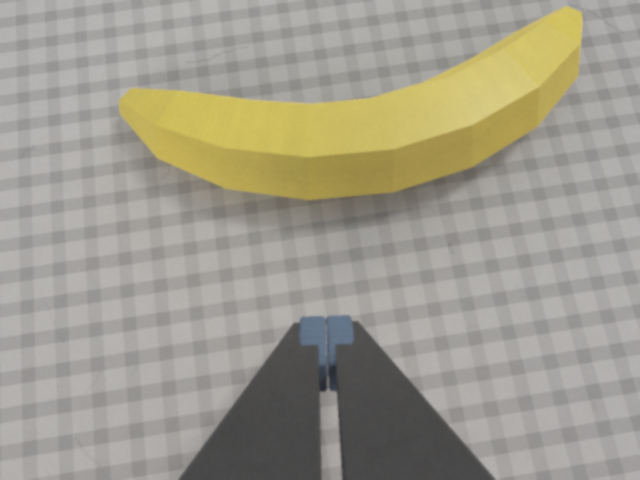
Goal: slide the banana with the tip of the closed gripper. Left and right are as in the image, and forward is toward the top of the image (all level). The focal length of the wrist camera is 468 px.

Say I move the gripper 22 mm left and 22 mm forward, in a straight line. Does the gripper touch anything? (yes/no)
no
